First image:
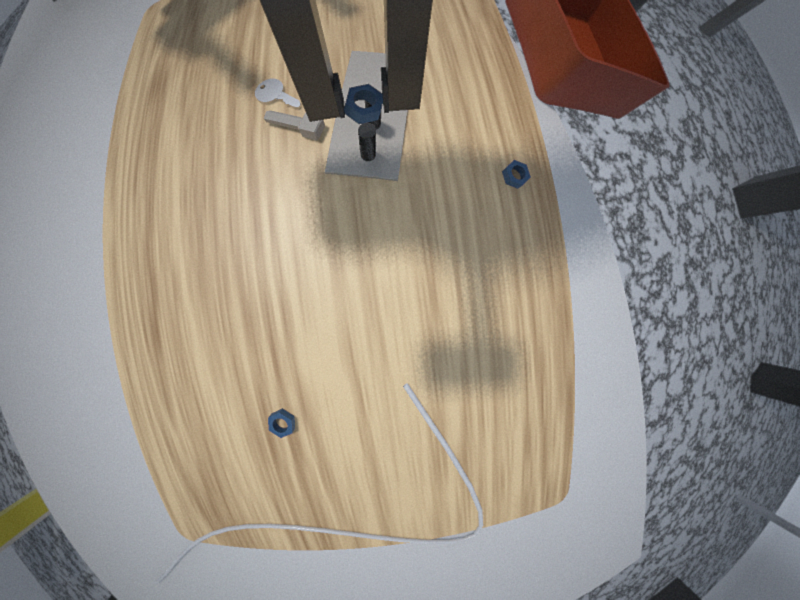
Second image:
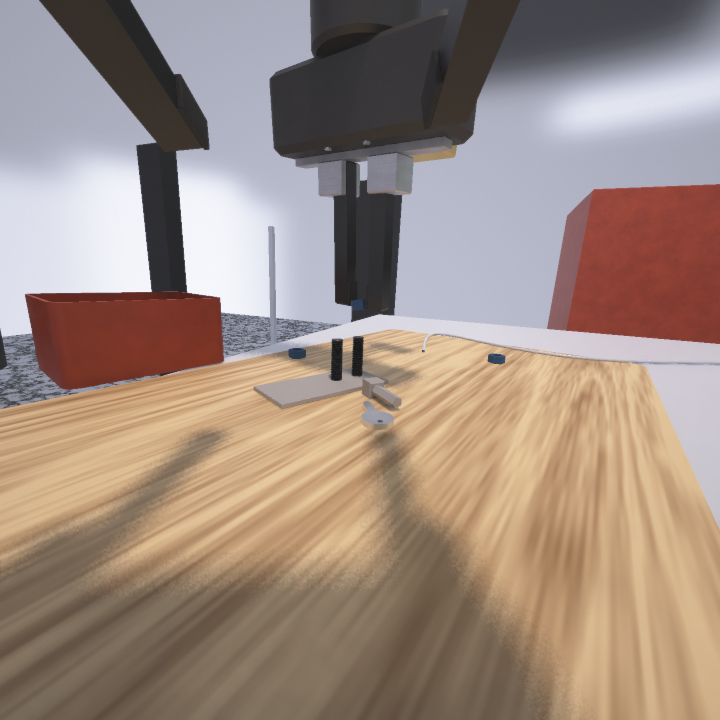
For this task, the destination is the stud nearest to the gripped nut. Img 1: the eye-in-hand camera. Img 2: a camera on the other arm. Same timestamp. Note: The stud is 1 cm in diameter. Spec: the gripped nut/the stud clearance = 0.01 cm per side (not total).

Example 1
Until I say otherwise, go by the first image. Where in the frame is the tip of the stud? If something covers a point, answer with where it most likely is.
[366, 129]

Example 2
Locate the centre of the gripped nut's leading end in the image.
[362, 108]

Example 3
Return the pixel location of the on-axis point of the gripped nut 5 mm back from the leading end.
[363, 103]

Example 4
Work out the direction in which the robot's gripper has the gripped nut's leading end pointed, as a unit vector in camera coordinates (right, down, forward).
[-0.25, 0.01, 0.97]

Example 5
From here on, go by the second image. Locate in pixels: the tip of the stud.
[358, 337]

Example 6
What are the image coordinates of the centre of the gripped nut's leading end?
[361, 309]

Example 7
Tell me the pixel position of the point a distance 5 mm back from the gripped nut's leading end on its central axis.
[361, 303]

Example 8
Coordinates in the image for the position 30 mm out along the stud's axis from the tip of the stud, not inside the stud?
[359, 302]

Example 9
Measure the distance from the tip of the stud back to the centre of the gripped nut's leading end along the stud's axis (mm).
23.6 mm

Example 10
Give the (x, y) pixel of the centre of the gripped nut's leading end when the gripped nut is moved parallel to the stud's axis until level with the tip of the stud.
[360, 337]

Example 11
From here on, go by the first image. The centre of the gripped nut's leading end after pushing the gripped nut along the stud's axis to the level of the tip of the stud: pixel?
[363, 131]

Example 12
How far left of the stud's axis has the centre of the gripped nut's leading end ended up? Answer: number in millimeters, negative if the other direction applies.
1.7

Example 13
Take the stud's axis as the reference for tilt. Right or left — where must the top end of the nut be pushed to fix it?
It must be pushed to the left.

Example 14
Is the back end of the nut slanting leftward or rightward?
It slants rightward.
